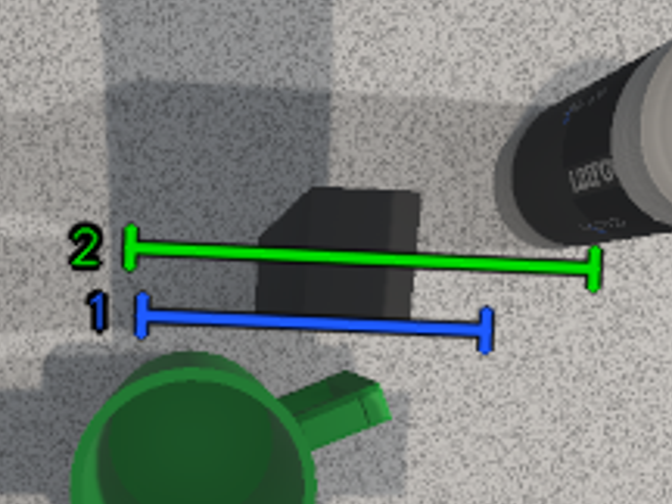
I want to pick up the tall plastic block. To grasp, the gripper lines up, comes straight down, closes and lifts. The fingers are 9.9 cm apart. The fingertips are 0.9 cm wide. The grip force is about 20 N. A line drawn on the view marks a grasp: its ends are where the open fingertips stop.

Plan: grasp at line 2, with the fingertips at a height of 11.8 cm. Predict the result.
The fingers miss it, and close on air.
